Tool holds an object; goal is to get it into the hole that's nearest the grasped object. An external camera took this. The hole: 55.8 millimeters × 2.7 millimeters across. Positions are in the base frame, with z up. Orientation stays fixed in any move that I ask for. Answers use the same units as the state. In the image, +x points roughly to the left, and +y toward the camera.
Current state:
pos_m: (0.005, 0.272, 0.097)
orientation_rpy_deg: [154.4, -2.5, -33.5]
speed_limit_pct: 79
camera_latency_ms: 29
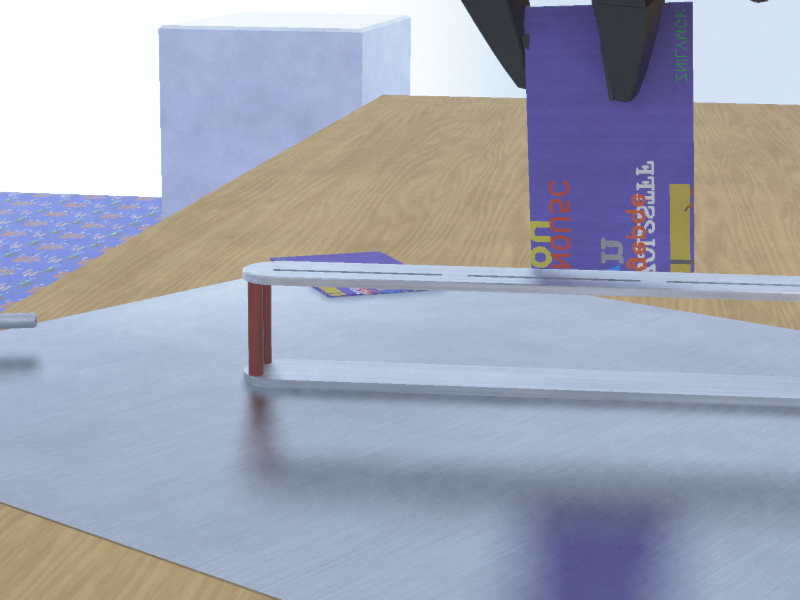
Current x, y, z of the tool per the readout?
(0.005, 0.272, 0.097)
